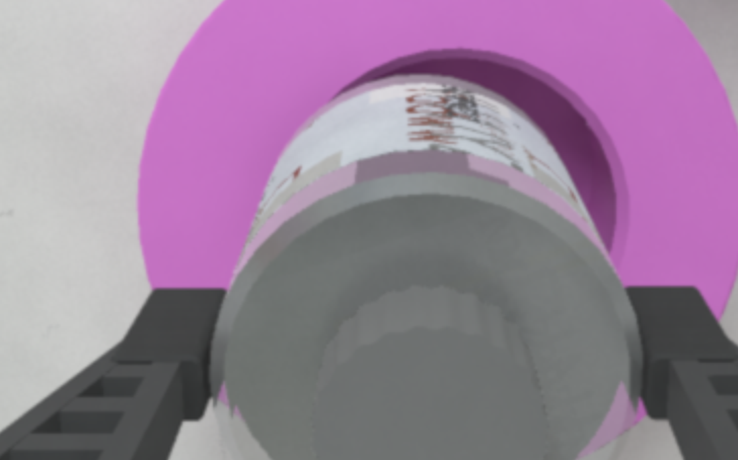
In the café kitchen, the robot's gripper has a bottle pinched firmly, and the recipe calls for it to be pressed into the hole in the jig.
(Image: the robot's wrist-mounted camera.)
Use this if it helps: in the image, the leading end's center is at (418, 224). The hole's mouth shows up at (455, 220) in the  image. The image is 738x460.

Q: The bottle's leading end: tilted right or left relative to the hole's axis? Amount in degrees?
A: Left, 1 deg
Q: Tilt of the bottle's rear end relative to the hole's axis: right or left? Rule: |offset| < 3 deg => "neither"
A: neither
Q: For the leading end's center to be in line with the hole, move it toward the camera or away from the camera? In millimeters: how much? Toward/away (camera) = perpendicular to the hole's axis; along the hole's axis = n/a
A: 0 mm
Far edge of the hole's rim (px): (459, 368)
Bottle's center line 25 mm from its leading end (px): (421, 276)
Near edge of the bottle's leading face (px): (413, 84)
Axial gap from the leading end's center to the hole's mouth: 2 mm
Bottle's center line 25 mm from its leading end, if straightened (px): (418, 276)
